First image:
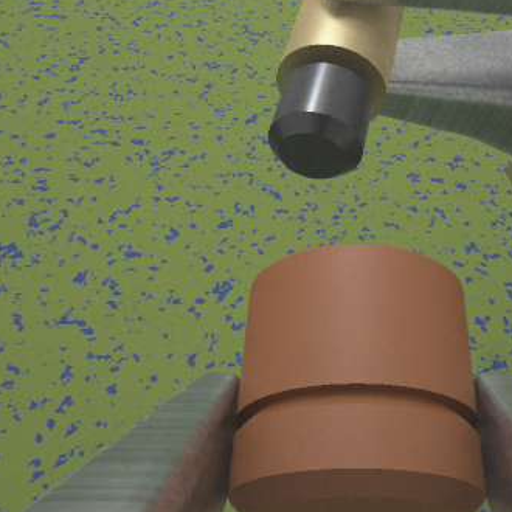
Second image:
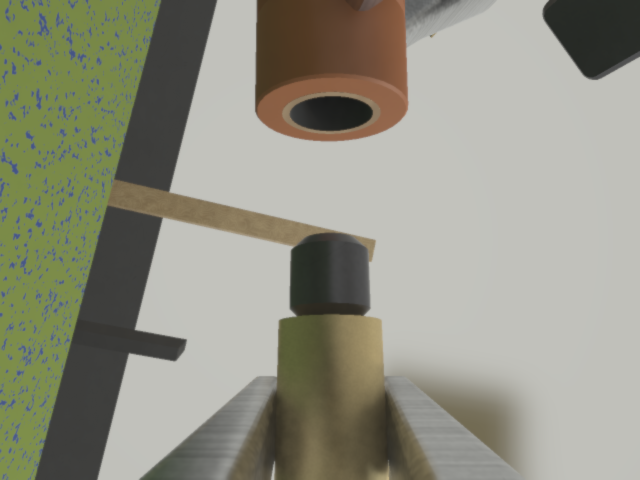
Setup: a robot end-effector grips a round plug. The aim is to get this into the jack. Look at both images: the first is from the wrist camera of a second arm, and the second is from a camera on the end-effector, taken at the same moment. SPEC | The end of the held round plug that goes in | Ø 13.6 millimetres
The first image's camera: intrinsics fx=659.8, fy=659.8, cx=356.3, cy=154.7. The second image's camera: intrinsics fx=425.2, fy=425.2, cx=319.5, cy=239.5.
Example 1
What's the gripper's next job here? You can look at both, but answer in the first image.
Swing the round plug's tail end 9.5 degrees left and 2.2 degrees toward the camera, pivoting on its tip. Shift the round plug 6 mm right and 1 mm away from the camera. Then push it straight in.
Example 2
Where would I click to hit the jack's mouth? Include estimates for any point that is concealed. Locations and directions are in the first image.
[356, 296]
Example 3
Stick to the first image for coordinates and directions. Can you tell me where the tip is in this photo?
[312, 156]
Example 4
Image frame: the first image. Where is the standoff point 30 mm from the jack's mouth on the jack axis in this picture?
[356, 112]
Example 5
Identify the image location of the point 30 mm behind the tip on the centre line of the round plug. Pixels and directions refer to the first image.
[349, 24]
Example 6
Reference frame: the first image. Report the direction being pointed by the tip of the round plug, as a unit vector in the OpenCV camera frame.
[-0.16, 0.74, -0.65]
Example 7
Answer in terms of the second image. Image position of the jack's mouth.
[331, 115]
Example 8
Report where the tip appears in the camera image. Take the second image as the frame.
[329, 241]
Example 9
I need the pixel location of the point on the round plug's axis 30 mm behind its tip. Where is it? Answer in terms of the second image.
[330, 425]
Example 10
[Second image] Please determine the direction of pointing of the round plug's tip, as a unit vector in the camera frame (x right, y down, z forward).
[0.00, -0.95, 0.30]
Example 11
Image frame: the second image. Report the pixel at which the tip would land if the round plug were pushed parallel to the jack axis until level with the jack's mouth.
[328, 129]
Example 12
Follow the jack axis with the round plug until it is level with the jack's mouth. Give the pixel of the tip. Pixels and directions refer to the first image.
[304, 292]
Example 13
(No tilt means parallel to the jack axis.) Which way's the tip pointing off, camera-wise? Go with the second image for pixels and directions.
Away from the camera.
